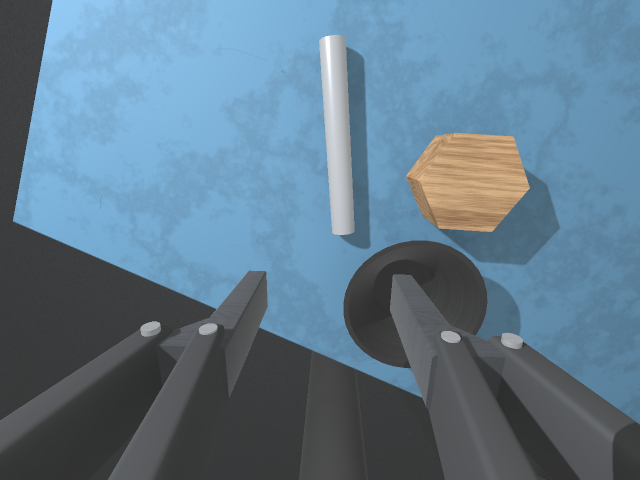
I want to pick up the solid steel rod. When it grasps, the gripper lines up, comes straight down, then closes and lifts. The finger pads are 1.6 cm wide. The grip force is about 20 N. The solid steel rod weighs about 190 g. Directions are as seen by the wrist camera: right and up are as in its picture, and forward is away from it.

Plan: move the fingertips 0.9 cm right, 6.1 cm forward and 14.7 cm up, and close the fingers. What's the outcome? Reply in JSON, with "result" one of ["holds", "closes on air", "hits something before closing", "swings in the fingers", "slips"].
{"result": "holds"}

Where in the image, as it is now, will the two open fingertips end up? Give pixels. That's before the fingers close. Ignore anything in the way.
(299, 34) and (382, 34)

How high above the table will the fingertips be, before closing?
0.6 cm

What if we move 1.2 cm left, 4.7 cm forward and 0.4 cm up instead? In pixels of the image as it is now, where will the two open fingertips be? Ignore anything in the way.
(260, 268) and (350, 270)

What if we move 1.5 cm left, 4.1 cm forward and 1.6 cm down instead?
(253, 306) and (346, 309)
